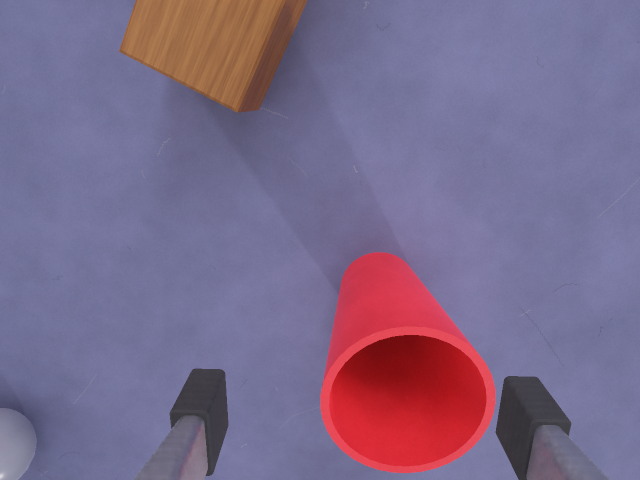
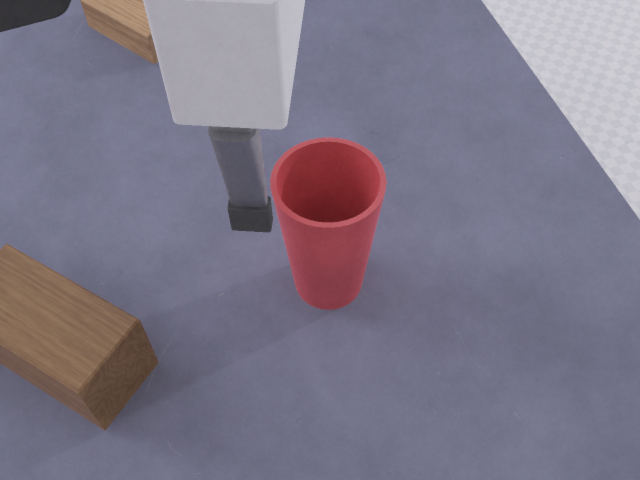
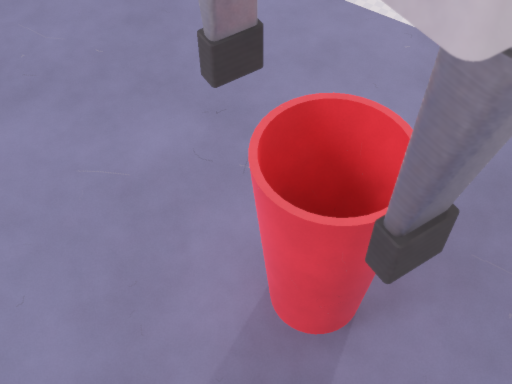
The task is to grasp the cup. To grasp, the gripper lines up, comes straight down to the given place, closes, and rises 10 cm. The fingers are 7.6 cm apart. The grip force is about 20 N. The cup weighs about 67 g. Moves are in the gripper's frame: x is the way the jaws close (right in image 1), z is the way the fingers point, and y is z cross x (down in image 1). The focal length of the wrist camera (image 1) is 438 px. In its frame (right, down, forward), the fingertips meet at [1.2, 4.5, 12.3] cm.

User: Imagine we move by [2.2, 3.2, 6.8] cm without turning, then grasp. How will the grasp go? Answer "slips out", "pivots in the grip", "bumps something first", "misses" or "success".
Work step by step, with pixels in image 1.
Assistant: Open fingertips: [313, 362] and [482, 366]
Their height above the table: 8.6 cm
Way in: clear.
The fingers overlap it by 2.7 cm from their tips.
Width at the pads: 6.5 cm
Once gripped, the pads press on it about 5° from head-on.
Weight: about 67 g
Center of mass: [389, 330], 0.1 cm horizontally from the middle of where it's gripped
The pads can hold that.
Answer: success

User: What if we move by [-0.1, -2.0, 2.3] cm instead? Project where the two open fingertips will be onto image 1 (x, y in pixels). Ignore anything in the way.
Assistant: [236, 299] and [477, 303]
